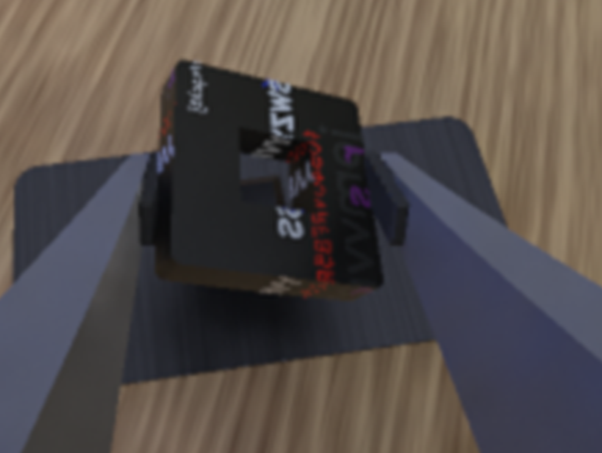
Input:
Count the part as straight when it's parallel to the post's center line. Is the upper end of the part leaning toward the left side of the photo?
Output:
No
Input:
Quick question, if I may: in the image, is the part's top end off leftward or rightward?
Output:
It is off 21° rightward.
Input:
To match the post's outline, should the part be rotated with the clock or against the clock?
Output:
against
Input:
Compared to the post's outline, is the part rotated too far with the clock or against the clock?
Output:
with
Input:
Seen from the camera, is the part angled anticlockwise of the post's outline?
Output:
No
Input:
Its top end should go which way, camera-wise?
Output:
Toward the camera.
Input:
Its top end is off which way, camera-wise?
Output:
Away from the camera.
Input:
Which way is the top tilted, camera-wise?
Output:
Away from the camera.
